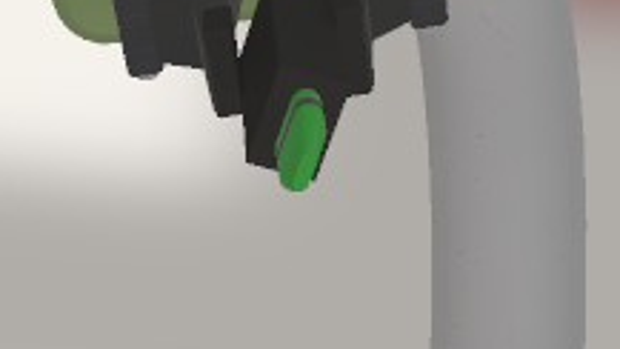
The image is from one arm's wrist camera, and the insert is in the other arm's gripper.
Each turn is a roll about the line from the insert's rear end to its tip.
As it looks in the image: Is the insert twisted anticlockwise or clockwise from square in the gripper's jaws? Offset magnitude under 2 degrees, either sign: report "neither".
clockwise
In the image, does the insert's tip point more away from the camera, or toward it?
toward
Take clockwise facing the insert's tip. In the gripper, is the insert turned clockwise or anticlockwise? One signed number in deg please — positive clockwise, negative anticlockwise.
27
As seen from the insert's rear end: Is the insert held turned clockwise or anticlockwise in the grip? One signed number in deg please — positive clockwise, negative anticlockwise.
-27
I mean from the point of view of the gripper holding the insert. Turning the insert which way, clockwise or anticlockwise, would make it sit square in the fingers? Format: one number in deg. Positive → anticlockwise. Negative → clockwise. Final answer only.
-27
